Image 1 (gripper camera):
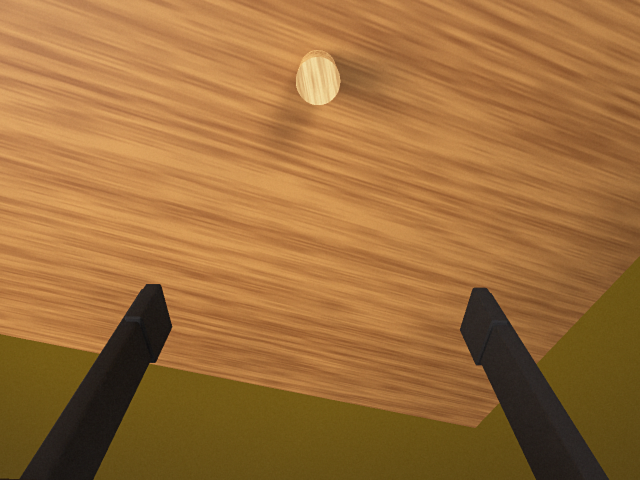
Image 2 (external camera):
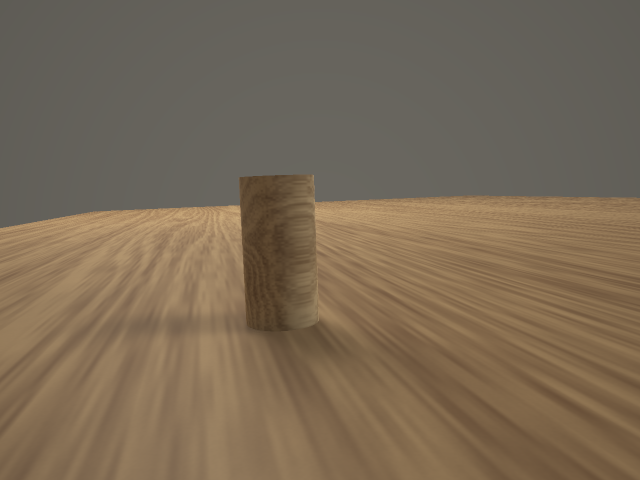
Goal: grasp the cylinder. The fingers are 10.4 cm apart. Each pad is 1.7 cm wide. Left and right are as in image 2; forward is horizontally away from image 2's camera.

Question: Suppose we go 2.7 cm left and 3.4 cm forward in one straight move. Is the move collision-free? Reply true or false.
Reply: true
